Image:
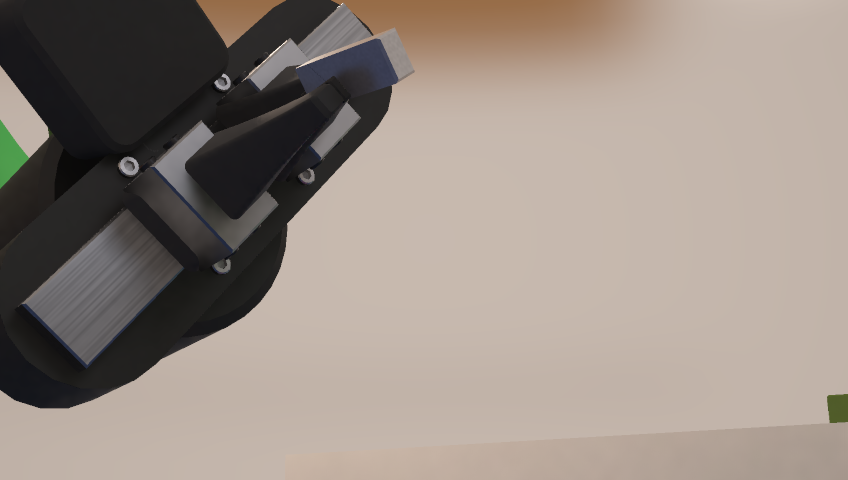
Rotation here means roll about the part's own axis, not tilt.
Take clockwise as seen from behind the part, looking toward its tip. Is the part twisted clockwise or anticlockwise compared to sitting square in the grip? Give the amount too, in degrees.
anticlockwise, 12°
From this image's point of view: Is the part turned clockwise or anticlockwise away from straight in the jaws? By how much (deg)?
clockwise, 12°
